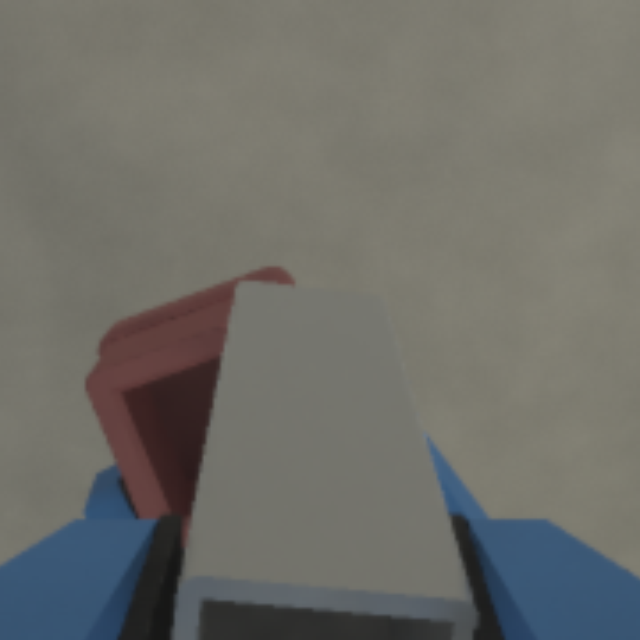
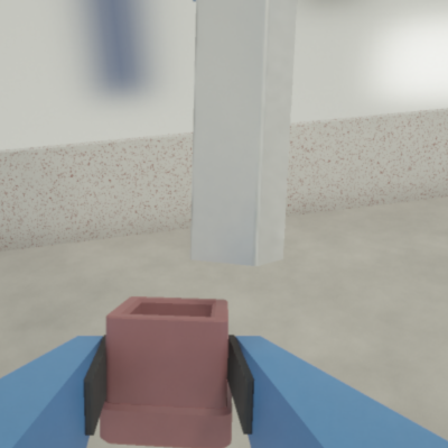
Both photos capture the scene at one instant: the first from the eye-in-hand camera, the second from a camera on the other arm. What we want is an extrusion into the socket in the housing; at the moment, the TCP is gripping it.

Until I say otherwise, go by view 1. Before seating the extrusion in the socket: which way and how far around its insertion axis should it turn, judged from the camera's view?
counterclockwise 27°

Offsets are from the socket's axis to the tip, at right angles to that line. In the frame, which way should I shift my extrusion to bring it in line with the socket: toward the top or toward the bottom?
bottom

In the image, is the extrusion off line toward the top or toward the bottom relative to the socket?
Toward the top

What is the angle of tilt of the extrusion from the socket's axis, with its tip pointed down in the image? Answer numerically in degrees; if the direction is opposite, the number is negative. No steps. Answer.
-2

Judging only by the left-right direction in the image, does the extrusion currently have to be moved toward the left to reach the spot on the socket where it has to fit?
Yes

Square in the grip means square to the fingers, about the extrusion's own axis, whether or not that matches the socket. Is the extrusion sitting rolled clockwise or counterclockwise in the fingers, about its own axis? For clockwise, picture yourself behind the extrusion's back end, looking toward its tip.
Clockwise
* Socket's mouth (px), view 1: (214, 435)
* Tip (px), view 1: (303, 360)
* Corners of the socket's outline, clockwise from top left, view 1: (119, 394), (256, 344), (307, 475), (173, 523)
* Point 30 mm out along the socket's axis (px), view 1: (195, 502)
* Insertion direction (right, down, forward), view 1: [-0.05, -0.19, 0.98]
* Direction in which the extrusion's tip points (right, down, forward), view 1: [-0.07, -0.23, 0.97]
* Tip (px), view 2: (237, 259)
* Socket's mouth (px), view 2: (172, 306)
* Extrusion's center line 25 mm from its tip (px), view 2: (241, 166)
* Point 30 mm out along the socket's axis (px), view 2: (174, 191)
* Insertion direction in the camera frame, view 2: [-0.02, 0.99, 0.11]
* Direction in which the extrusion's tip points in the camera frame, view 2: [-0.02, 0.99, 0.15]
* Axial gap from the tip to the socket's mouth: 12.4 mm
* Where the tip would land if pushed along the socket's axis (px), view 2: (236, 303)
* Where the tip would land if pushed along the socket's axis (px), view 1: (304, 341)
